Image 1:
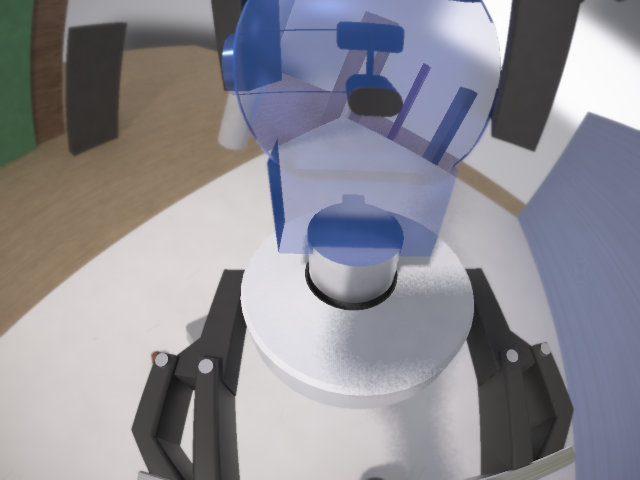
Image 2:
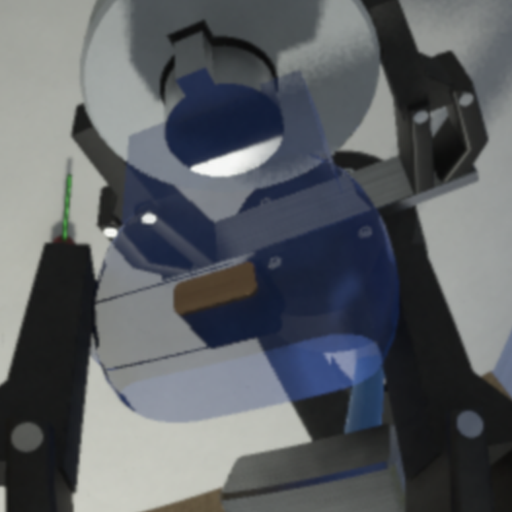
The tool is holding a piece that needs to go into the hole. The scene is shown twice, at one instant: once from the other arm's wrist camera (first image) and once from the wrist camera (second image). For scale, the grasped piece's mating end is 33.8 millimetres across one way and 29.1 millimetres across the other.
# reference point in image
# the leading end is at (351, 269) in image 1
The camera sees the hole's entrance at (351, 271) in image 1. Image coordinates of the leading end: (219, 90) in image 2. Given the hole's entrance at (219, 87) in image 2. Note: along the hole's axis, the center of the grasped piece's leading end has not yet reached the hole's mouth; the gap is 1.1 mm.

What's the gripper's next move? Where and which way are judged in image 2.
It's lined up and straight, so slide it straight in.
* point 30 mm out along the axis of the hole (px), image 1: (358, 199)
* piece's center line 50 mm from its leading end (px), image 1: (365, 127)
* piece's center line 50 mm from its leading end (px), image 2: (235, 234)
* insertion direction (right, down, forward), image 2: [0.00, -0.70, 0.71]
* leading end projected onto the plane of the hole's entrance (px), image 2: (219, 88)
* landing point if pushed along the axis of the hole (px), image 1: (351, 272)
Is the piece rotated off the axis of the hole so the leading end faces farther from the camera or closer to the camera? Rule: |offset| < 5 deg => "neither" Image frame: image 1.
neither
